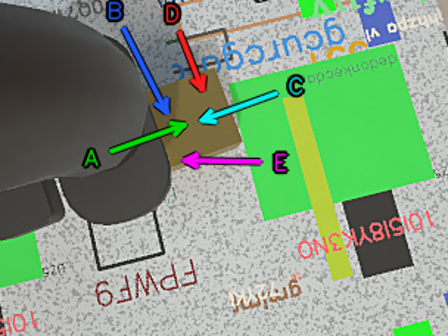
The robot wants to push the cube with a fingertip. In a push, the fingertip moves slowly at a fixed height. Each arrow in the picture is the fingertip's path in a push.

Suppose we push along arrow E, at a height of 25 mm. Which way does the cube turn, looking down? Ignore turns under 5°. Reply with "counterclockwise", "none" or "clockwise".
clockwise
